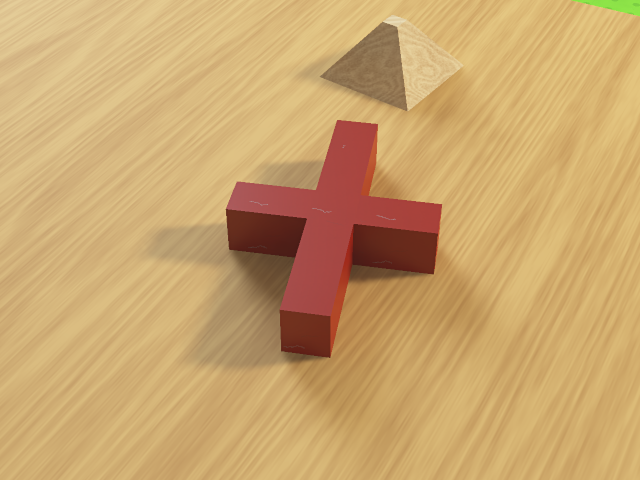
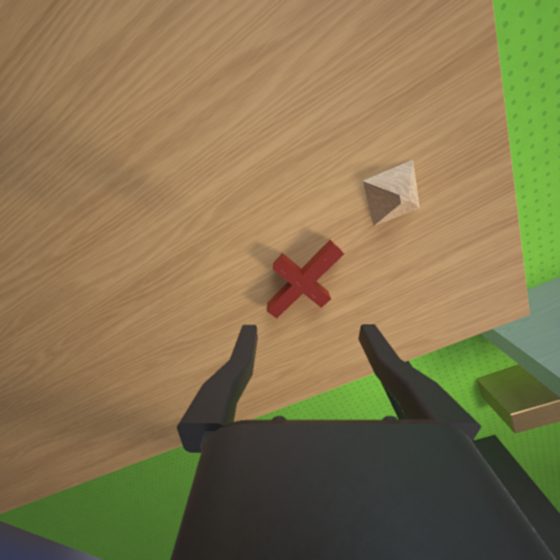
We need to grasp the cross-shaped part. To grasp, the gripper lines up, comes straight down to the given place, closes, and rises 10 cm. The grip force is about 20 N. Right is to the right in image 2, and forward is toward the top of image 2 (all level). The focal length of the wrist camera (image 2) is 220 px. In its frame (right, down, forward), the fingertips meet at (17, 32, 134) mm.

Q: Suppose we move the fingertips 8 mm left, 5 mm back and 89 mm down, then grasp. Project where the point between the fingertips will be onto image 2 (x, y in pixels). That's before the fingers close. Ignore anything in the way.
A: (289, 278)

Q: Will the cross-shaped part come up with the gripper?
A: Yes.

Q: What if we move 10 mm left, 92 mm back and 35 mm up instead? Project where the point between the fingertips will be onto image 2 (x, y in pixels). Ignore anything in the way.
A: (290, 482)

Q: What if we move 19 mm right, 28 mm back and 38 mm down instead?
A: (324, 329)

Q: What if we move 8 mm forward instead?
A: (309, 322)

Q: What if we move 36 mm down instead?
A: (303, 301)
